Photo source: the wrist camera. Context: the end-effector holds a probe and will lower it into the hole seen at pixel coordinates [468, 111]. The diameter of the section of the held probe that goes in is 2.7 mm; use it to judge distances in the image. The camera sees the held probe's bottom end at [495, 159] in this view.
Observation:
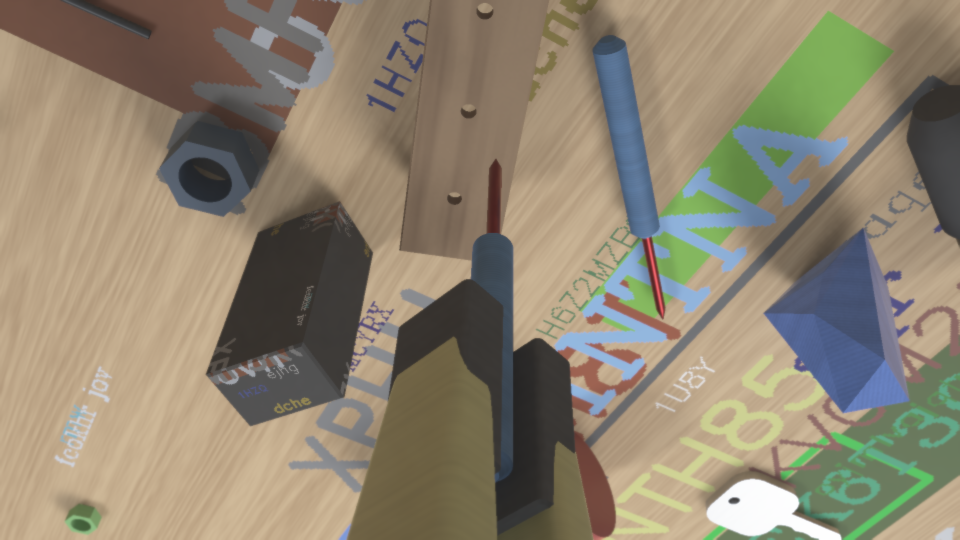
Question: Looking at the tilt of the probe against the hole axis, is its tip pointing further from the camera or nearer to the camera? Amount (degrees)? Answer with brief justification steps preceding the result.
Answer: Tip at [495, 159]
30 mm back along its center line: [493, 244]
If it were straight, that would be at [493, 244]
The difference has a component of 0.0 px further from the camera
At about 4.36 px/mm, that's 0.0 / 4.36 = 0.0 mm
Its rear end leans asin(0.0 / 30) = 0° that way
=> 0 degrees
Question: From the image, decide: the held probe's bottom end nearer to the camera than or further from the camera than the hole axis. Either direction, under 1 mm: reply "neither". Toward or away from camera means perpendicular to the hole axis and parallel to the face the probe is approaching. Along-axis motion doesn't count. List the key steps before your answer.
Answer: Tip at [495, 159], hole at [468, 111]
Gap along the axis ≈ 10.2 mm
Pushed straight in, it lands at [496, 135]
Its miss has a component of 22.1 px further from the camera
Scale that way ≈ 4.09 px/mm
Offset = 22.1 / 4.09 = 5.4 mm
=> Further
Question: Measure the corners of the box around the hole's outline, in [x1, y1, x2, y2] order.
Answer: [460, 104, 476, 118]
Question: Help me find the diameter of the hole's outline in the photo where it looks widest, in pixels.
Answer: 16
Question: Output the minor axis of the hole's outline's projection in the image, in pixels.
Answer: 14
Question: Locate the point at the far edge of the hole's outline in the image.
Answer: [468, 118]
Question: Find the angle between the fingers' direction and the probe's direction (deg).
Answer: 0
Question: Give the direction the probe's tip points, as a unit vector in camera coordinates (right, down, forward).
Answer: [0.03, -0.62, 0.78]
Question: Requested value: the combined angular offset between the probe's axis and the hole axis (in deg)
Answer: 0
